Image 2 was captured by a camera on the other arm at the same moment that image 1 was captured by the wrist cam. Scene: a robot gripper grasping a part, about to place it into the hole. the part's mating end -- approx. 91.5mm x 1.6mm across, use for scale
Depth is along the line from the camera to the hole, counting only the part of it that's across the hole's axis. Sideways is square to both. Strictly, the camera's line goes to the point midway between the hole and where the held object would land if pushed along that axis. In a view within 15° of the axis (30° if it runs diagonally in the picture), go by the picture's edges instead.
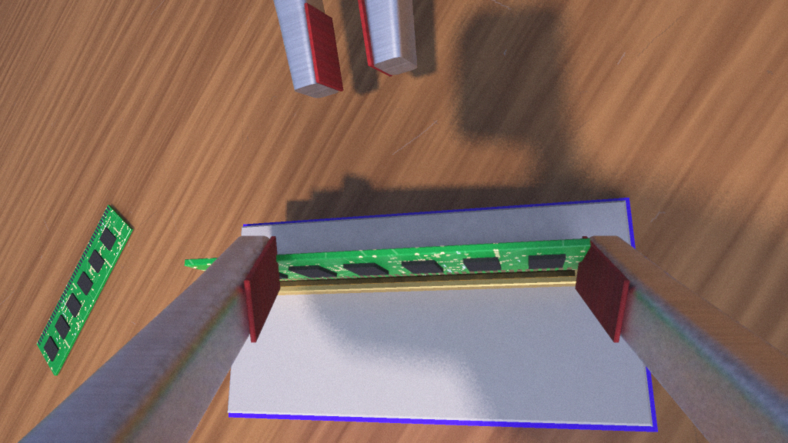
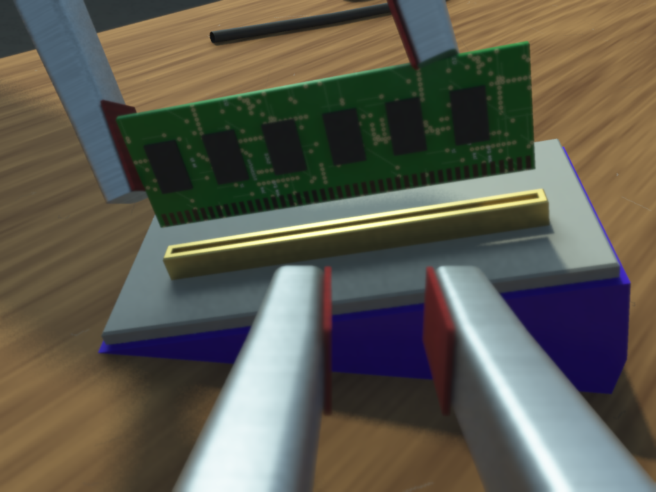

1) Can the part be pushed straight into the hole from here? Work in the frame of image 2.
Yes. It's lined up and straight, so slide it straight in.
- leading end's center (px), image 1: [400, 273]
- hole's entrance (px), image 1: [406, 278]
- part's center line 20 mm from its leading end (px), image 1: [379, 261]
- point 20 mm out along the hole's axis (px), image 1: [387, 267]
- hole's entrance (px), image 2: [347, 224]
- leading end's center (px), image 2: [340, 198]
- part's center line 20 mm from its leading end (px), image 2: [323, 123]
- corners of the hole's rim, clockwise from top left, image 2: [178, 247], [529, 194], [531, 199], [176, 252]
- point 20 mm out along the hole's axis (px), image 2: [330, 153]
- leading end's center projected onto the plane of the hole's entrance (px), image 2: [346, 224]
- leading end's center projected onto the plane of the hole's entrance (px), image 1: [406, 277]
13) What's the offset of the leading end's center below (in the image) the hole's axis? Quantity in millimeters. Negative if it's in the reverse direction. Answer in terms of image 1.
-0.3
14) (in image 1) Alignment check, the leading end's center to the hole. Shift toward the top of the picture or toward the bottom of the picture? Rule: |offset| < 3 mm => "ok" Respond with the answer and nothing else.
ok
